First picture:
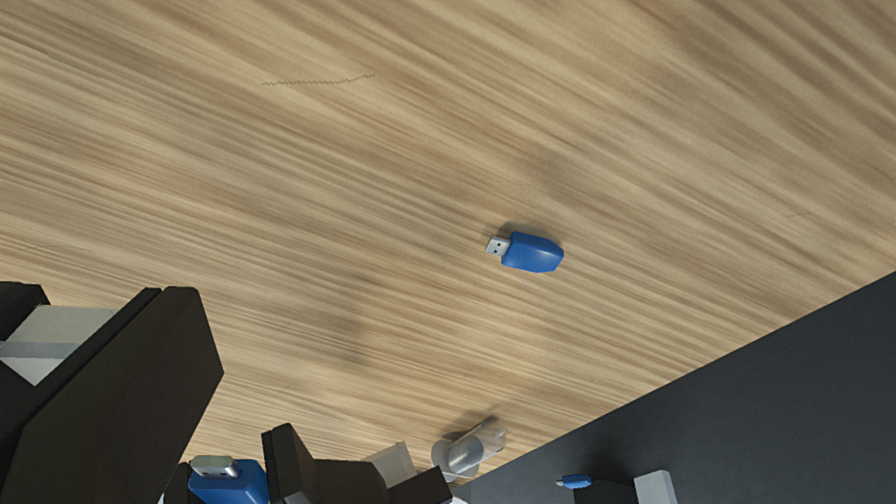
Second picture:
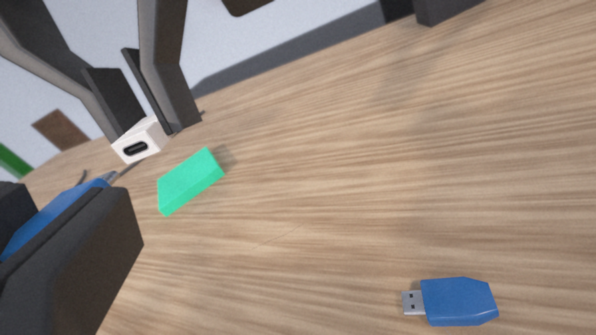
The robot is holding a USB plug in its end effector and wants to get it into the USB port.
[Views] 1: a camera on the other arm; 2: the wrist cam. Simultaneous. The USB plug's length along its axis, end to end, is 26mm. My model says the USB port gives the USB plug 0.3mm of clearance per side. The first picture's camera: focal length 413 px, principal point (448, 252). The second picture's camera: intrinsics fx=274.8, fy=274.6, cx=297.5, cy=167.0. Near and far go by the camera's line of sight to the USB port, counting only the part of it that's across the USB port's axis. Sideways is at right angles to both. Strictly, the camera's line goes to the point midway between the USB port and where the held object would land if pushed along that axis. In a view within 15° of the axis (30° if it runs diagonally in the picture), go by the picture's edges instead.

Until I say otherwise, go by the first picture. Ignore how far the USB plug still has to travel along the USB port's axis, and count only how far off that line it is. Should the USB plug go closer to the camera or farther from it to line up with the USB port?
Farther
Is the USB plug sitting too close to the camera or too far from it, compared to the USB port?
Too close
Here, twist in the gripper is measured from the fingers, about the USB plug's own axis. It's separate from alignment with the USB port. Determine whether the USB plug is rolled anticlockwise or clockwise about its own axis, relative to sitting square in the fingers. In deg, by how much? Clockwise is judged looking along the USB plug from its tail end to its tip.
Anticlockwise, 25°
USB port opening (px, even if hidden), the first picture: (151, 409)
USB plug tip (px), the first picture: (211, 461)
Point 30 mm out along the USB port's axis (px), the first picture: (213, 472)
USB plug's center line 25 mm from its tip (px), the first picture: (247, 499)
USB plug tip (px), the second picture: (106, 177)
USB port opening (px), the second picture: (135, 148)
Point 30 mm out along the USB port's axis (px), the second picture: (75, 208)
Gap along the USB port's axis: 20.2 mm
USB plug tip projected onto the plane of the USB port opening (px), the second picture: (142, 142)
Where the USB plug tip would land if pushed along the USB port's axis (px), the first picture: (168, 416)
